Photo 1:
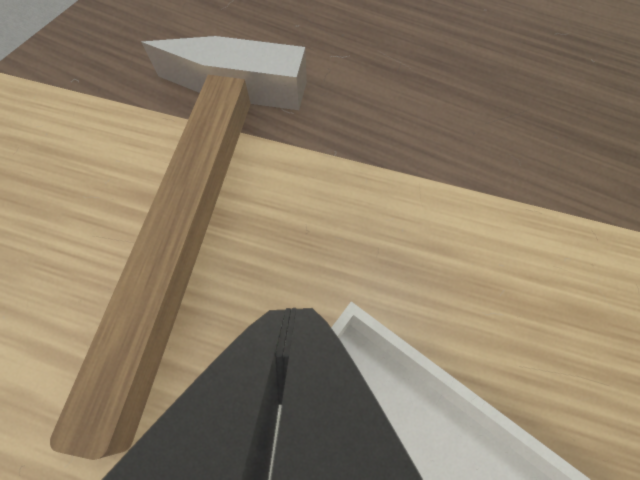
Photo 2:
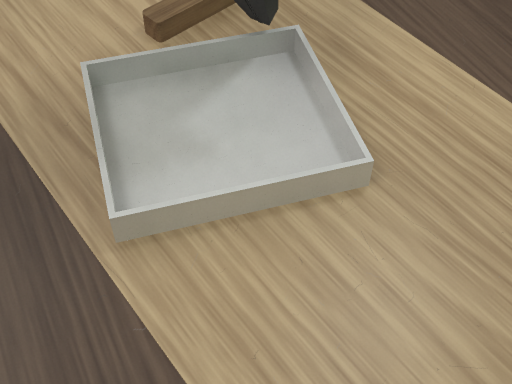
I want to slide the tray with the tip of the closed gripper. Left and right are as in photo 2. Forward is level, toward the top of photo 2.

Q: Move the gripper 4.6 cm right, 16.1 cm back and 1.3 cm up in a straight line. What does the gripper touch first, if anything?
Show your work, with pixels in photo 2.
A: Path of the gripper's tip: (265, 14) to (344, 155)
Height above the table: 2.9 cm to 4.3 cm
Nothing is in the way.
Answer: Nothing
